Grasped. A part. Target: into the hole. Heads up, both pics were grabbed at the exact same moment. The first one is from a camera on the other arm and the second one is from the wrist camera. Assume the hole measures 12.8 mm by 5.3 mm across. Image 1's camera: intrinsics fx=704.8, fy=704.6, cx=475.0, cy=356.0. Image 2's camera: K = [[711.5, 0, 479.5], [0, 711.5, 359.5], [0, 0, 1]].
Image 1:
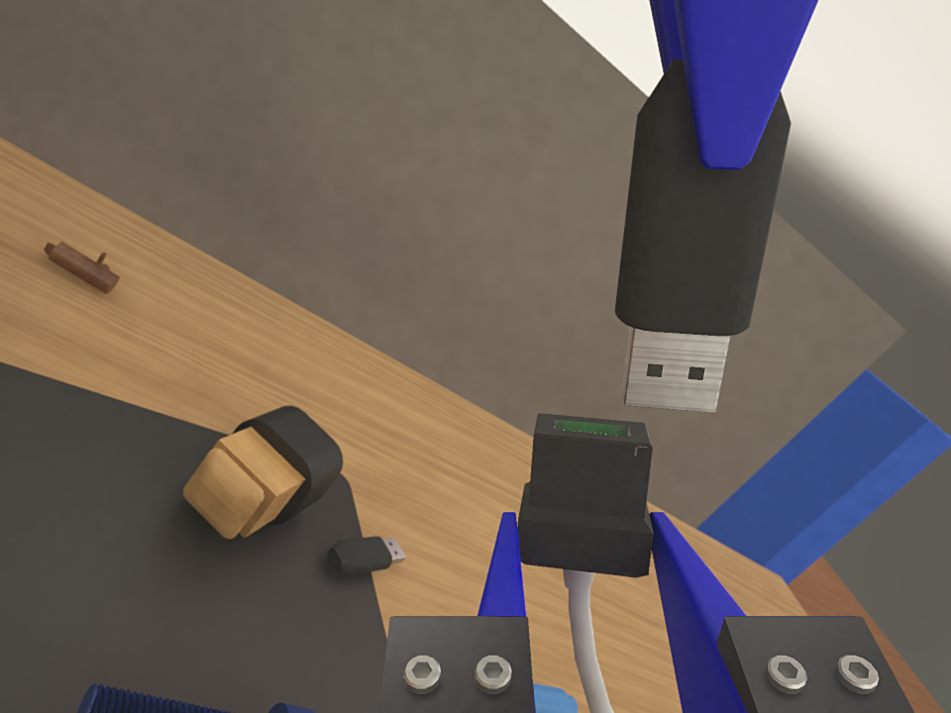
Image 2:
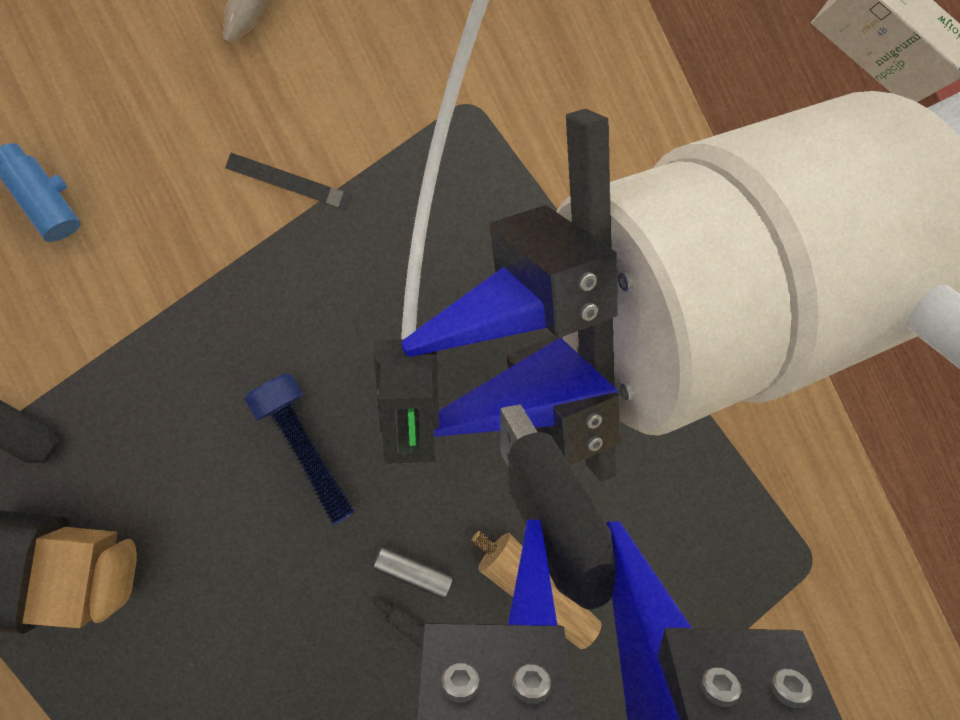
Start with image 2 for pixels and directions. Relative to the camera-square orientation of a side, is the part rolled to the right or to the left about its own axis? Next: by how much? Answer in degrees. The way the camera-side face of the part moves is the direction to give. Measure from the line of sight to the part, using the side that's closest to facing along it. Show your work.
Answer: Across its tip, its midline runs from (500, 430) to (520, 426)
Square to the camera, that would run from (500, 434) to (519, 423)
So it's rolled about 23° to the right
=> Right, 23°
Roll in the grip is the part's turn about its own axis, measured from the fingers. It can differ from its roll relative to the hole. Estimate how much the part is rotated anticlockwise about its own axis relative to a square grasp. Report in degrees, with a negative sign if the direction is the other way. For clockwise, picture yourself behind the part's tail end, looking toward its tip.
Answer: 3
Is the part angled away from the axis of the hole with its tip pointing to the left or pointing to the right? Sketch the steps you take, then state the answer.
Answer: Tip at (510, 428)
30 mm back along its center line: (566, 530)
If it were straight, that would be at (531, 535)
The difference has a component of 35.5 px to the right
At about 5.74 px/mm, that's 35.5 / 5.74 = 6.2 mm
Its tail end leans asin(6.2 / 30) = 12° that way, so its tip points to the left
=> Left
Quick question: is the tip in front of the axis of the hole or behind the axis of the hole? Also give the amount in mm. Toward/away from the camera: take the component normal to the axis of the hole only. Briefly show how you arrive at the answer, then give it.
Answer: Image 2: tip at (510, 428), hole at (407, 431)
Image 1: tip at (667, 402), hole at (592, 427)
Let g be the gap along the axis, d the offset away from image 2's camera, and s the offset to the right in image 2
s ≈ 22.1 mm
In image 2 it looks -0.3 mm out along the axis: 0.62 g + 0.78 d - 0.09 s = -0.3
In image 1 it looks 4.5 mm out along the axis: 0.95 g - 0.04 d - 0.31 s = 4.5
Solving: g = 11.6 mm, d = -7.1 mm
=> In front, 7.1 mm
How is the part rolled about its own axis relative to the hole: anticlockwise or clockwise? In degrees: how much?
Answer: Anticlockwise, 2°
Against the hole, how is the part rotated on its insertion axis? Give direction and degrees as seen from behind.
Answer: Anticlockwise 2°
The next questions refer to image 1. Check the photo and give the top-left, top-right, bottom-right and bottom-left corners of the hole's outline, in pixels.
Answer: (555, 419), (628, 426), (631, 436), (554, 429)
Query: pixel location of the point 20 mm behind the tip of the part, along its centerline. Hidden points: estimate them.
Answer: (689, 260)
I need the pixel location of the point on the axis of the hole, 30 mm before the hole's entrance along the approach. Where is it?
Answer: (608, 251)
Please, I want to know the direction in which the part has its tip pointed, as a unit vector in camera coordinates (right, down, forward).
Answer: [-0.02, 0.90, 0.43]
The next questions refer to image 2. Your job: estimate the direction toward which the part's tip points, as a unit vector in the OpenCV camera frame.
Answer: [-0.29, -0.51, 0.81]
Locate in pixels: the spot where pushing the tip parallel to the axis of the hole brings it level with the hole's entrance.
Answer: (503, 396)
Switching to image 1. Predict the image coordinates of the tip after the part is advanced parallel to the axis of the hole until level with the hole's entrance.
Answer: (657, 483)
